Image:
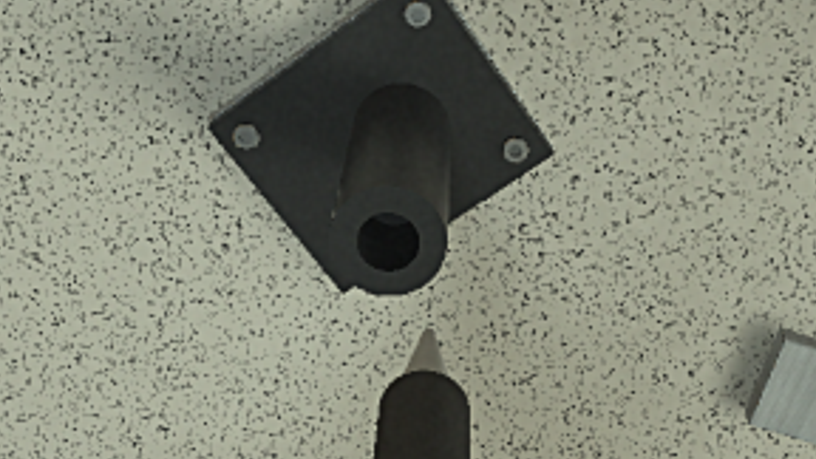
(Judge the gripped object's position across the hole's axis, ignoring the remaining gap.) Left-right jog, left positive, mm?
7.1 mm
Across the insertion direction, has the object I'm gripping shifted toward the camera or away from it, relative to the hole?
It has shifted toward the camera.
